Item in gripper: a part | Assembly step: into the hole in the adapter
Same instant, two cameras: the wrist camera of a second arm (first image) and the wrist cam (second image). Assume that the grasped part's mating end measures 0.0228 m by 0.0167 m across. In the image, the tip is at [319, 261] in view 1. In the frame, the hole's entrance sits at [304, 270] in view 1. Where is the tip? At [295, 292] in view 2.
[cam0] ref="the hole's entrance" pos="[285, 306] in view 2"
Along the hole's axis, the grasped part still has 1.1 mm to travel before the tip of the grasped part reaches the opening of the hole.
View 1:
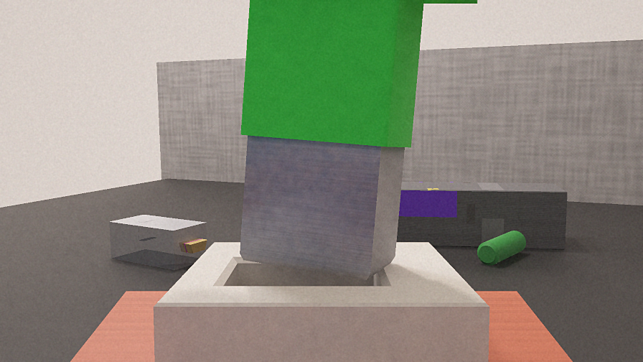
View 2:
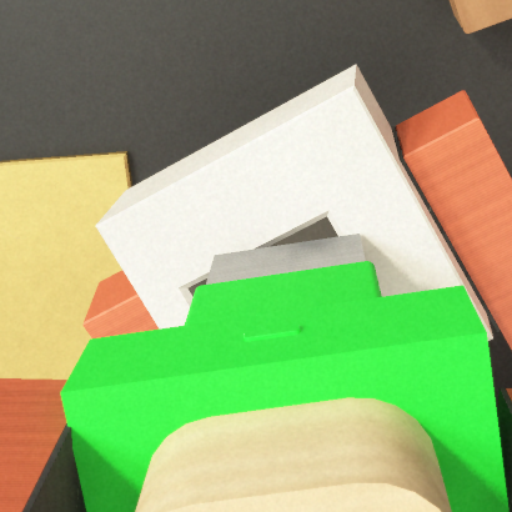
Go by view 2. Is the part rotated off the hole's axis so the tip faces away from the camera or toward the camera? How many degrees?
Away, 3°
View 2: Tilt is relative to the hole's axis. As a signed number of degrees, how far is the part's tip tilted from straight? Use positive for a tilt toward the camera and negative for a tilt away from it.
-3°
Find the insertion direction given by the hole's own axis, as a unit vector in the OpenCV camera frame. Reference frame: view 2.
[0.10, -0.27, 0.96]
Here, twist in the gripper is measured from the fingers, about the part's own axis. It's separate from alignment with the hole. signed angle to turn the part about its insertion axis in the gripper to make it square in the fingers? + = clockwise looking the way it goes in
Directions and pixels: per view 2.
+10°
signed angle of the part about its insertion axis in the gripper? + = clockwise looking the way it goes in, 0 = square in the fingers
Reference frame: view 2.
-10°
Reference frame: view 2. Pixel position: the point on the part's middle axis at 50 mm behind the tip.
[292, 431]
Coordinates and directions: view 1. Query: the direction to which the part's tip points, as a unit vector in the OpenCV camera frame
[-0.08, 0.99, 0.08]
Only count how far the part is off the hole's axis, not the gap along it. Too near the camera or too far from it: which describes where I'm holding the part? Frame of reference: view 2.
Too near the camera.
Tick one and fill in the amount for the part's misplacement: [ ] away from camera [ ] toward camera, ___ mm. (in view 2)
Toward camera, 3.0 mm
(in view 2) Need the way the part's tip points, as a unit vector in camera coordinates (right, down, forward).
[0.04, -0.23, 0.97]
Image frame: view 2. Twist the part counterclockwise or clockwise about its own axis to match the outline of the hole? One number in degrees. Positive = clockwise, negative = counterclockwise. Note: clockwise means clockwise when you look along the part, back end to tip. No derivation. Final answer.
-20
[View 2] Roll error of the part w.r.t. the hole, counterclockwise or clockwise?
Clockwise
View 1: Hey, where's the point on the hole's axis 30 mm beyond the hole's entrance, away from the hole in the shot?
[303, 93]
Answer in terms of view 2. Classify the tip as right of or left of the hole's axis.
Right
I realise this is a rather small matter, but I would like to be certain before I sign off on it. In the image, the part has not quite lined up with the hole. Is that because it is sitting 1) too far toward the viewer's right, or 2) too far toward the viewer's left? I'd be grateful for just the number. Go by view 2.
1
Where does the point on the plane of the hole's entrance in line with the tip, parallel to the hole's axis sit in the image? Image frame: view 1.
[319, 267]
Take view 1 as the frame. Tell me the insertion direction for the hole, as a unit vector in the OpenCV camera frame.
[0.00, 1.00, 0.09]
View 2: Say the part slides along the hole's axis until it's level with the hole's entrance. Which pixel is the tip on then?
[295, 290]
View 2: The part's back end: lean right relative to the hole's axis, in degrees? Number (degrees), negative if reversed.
3
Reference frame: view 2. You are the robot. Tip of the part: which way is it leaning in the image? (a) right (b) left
b
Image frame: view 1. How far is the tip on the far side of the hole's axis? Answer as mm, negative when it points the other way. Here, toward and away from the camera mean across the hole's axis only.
1.6
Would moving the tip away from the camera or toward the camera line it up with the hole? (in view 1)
Toward
